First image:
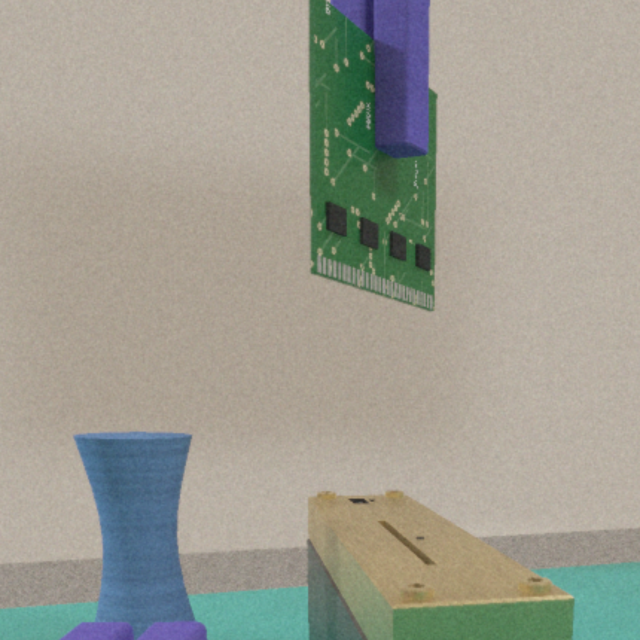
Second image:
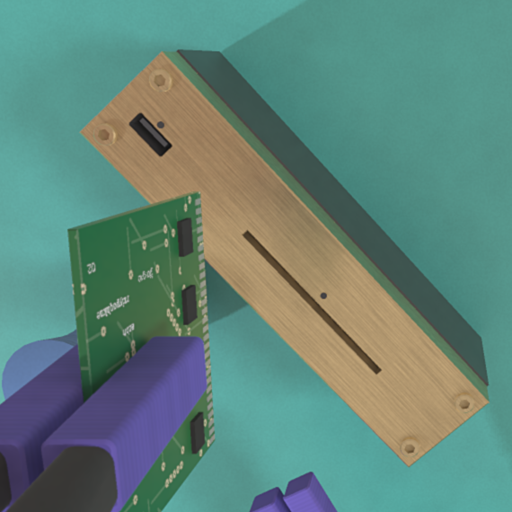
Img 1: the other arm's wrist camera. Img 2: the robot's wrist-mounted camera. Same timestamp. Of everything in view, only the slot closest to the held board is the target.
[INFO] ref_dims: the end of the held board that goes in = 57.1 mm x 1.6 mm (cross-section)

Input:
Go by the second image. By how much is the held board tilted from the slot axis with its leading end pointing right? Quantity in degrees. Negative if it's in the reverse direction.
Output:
2
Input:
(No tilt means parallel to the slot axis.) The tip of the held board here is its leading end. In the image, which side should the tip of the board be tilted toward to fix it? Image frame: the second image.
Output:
Left
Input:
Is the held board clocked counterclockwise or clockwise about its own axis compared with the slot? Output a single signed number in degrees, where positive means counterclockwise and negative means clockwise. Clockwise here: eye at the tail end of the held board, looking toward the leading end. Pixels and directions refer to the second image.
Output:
-41
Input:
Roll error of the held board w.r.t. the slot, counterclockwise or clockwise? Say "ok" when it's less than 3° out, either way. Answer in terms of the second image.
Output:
clockwise
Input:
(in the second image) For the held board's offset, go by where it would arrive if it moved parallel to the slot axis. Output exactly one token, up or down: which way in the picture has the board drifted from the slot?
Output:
up
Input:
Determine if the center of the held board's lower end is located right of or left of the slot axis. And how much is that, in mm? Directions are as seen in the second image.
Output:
left, 15 mm
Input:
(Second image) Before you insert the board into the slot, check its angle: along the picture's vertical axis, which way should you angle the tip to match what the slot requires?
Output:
Up
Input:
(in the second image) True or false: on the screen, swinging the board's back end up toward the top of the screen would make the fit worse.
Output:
True
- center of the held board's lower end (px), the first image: (380,295)
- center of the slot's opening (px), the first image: (403,539)
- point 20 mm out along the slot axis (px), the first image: (404,456)
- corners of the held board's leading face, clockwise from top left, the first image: (312,274), (318,274), (432,310), (427,311)
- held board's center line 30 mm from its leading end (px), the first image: (380,168)
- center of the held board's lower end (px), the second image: (204,319)
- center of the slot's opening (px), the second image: (313,304)
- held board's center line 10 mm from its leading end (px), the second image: (189,331)
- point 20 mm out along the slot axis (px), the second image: (302,325)
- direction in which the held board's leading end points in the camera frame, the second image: [0.02, -0.20, 0.98]
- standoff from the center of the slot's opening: 58 mm
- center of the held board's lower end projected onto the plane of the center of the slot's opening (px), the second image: (260,258)
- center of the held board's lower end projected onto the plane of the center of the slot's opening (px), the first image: (380,525)
